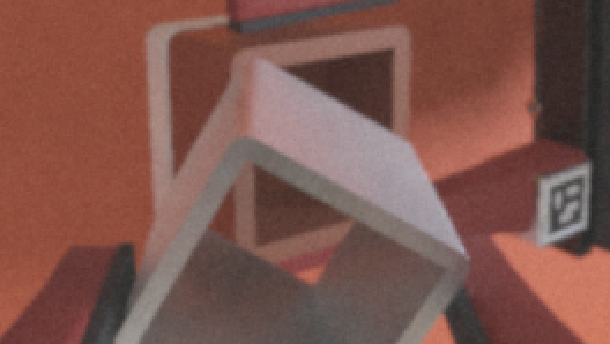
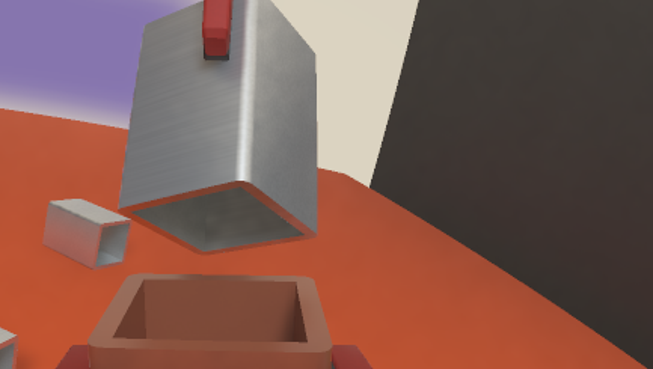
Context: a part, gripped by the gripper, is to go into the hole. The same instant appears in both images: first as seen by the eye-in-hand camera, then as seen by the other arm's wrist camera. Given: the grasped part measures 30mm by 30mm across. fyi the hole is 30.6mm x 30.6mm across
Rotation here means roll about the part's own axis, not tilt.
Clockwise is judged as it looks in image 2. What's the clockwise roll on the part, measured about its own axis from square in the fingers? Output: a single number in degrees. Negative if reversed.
-31
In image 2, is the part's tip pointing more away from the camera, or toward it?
toward
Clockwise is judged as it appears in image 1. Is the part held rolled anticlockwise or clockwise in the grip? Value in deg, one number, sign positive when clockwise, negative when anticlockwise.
31
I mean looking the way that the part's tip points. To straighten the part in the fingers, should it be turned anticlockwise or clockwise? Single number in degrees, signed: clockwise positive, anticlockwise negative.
-31
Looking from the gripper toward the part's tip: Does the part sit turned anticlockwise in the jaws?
no
